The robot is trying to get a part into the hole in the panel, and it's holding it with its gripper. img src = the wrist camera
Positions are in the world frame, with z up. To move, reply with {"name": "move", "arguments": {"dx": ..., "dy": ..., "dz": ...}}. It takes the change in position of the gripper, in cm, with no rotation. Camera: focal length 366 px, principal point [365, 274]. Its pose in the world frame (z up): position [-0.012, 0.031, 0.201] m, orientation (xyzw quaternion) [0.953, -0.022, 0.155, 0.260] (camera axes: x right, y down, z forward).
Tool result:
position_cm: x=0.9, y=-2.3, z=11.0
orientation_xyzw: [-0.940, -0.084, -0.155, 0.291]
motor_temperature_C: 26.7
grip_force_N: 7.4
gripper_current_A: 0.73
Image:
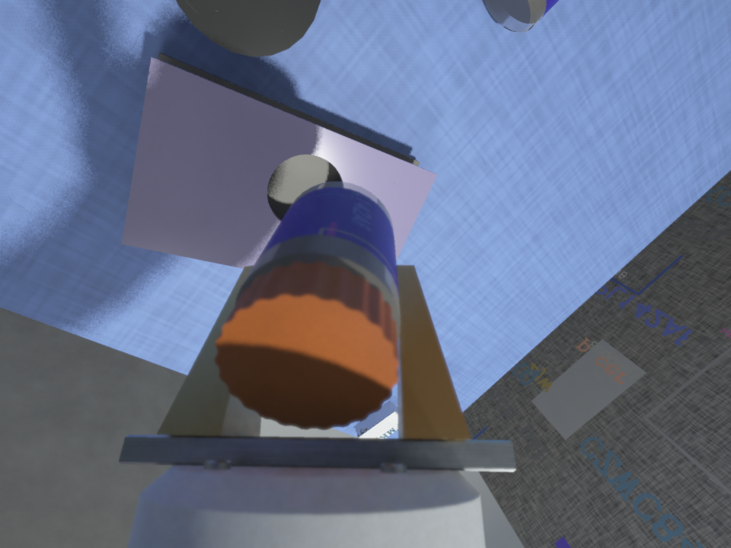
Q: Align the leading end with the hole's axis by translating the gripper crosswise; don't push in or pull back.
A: {"name": "move", "arguments": {"dx": 0.1, "dy": -0.9, "dz": 0.0}}

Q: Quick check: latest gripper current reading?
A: 0.73 A
